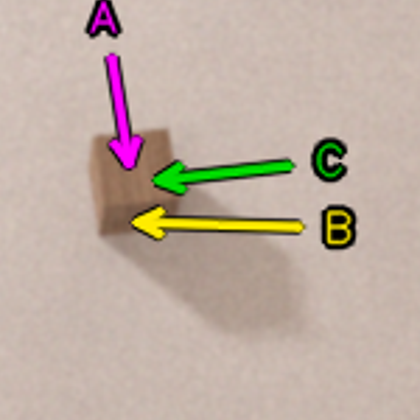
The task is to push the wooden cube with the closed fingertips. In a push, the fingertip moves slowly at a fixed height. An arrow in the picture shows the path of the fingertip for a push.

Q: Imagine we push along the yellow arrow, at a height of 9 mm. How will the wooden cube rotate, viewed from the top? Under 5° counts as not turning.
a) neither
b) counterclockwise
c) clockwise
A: c
